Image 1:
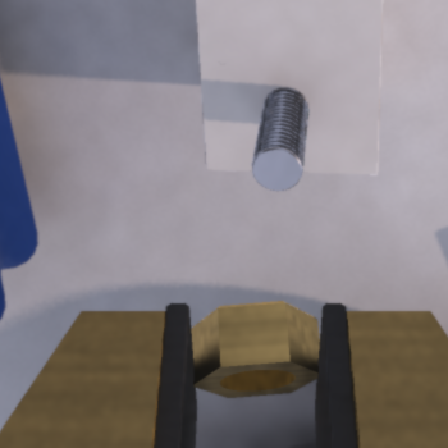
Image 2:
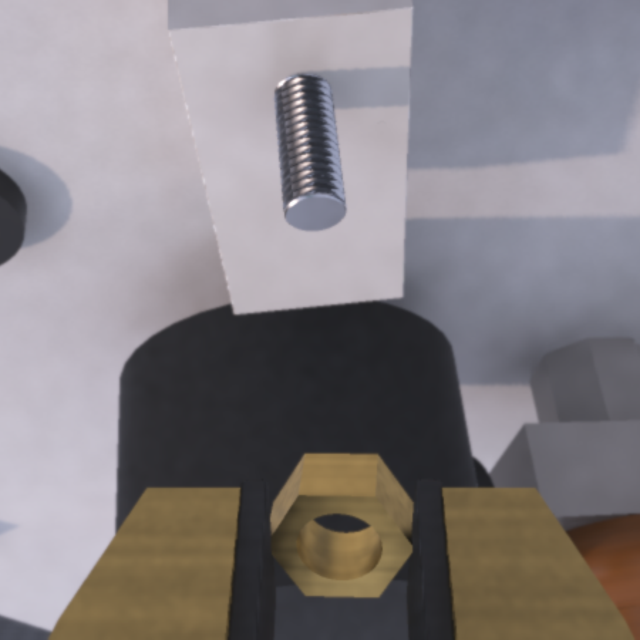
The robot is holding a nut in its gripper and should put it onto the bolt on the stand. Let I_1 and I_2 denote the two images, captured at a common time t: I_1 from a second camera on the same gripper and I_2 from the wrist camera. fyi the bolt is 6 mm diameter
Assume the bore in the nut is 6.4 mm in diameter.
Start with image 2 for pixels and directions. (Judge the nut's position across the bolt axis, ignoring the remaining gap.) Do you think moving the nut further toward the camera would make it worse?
No
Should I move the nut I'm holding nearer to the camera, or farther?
I should move it nearer.
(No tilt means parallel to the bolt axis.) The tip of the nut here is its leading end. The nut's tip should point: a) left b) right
a
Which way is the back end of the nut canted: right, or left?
It's canted left.
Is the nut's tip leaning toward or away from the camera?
It's leaning away from the camera.
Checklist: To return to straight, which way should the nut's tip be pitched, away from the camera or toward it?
The tip should be pitched 31° toward the camera.
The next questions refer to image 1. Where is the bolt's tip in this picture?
(277, 170)
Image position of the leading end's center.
(253, 321)
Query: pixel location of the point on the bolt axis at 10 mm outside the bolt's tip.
(269, 222)
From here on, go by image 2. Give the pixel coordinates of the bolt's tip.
(315, 214)
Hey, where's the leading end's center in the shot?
(344, 501)
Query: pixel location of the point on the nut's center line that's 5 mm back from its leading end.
(339, 546)
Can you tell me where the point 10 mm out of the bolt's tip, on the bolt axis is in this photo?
(325, 308)
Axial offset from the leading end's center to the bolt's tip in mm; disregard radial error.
27 mm
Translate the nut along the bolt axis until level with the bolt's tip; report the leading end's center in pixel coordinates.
(315, 223)
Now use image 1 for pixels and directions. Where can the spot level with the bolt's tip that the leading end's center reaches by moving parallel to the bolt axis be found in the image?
(277, 159)
